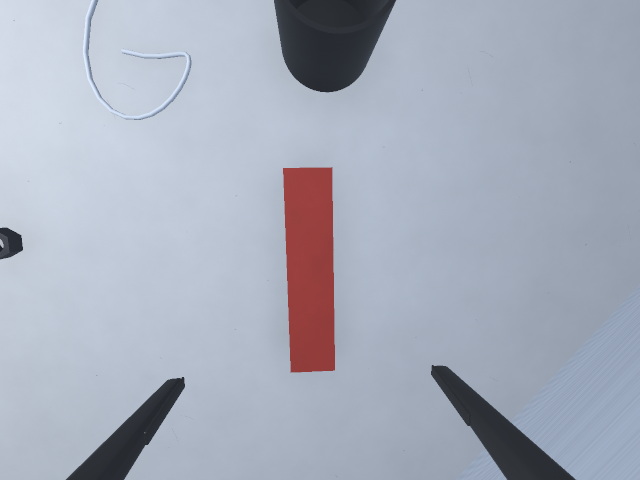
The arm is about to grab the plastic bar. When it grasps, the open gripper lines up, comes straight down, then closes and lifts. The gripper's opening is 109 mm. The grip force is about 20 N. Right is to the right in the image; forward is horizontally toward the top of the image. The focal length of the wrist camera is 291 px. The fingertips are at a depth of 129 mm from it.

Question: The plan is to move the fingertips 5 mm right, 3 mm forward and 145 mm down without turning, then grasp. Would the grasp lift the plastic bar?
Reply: No.

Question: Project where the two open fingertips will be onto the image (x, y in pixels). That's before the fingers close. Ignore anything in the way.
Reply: (254, 280) and (370, 276)
